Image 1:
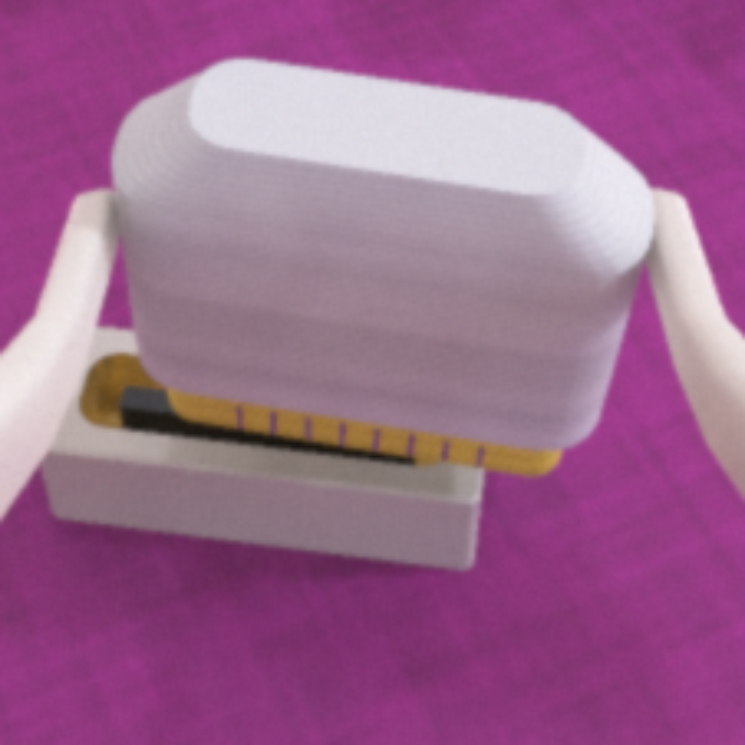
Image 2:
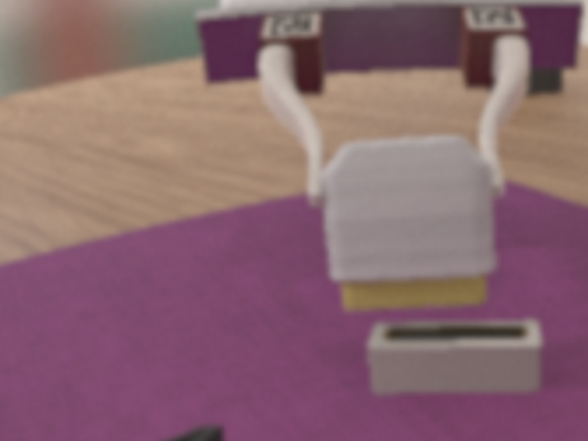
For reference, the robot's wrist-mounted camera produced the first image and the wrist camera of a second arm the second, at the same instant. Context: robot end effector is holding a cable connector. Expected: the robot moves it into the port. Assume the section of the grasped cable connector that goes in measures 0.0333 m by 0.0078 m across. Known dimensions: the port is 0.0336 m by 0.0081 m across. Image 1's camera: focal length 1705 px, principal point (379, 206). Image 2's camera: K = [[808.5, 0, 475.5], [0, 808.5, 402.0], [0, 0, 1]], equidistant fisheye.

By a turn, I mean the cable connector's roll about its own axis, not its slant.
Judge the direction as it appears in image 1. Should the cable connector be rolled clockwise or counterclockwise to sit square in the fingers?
Counterclockwise
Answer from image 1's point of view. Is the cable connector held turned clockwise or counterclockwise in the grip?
Clockwise
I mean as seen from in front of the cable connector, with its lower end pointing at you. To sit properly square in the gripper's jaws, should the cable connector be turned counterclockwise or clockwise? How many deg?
Clockwise, 9.3 degrees
